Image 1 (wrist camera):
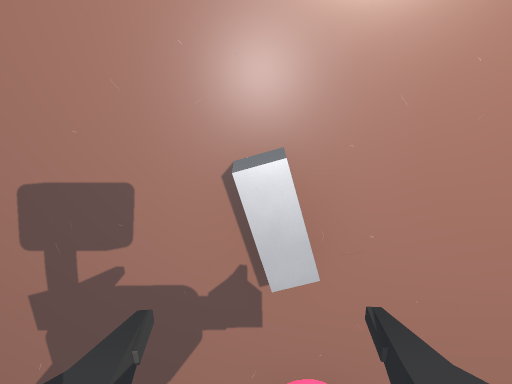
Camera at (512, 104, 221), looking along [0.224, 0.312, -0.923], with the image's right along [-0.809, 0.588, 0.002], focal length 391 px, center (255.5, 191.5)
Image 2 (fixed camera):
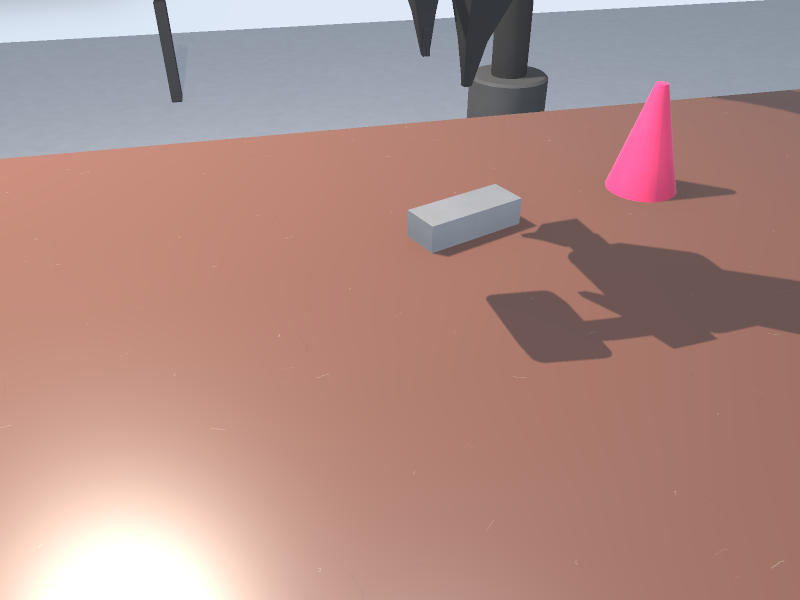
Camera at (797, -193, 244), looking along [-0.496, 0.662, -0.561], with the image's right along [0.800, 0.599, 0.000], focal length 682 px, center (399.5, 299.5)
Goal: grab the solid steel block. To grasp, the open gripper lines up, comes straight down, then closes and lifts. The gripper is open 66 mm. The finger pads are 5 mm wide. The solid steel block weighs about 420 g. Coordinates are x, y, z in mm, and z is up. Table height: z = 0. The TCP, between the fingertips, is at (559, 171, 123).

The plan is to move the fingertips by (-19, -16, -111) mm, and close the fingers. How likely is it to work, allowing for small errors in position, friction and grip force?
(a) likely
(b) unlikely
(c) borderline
b

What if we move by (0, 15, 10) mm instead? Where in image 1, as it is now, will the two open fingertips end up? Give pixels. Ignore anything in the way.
(178, 368) and (397, 365)

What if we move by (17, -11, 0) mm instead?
(88, 318) and (298, 315)

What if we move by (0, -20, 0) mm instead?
(107, 270) and (330, 267)
